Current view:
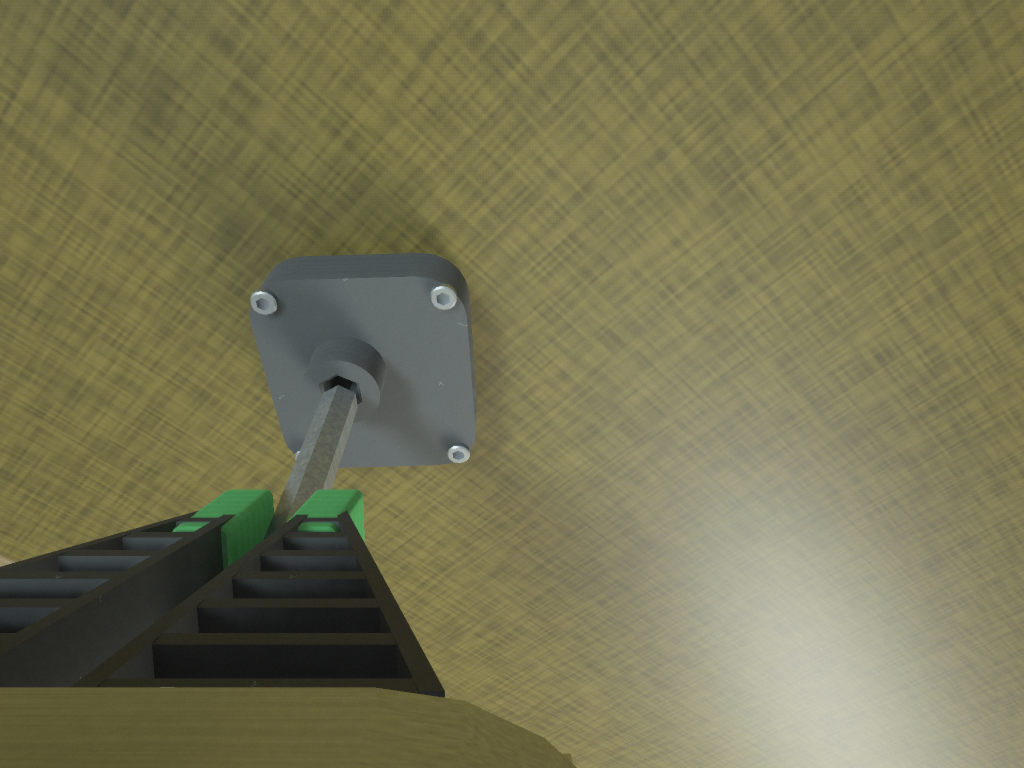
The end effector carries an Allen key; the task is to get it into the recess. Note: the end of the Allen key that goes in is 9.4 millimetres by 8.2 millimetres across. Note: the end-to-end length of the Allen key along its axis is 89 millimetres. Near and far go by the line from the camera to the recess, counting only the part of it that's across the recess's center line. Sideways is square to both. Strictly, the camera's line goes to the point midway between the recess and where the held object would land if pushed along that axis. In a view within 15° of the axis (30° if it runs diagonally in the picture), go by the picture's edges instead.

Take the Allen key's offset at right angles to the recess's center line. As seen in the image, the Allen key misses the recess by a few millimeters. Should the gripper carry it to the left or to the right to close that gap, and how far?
To the left, 0.6 mm
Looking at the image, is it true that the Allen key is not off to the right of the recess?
No
